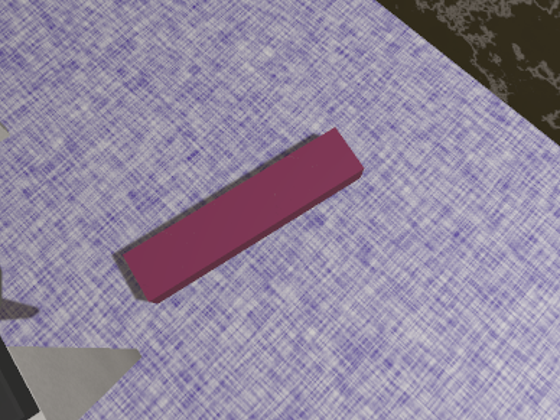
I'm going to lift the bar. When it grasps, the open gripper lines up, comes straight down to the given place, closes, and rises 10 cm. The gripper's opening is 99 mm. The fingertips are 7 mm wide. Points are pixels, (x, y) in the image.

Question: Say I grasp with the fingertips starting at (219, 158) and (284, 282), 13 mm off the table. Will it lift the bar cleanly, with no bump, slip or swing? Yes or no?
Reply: Yes
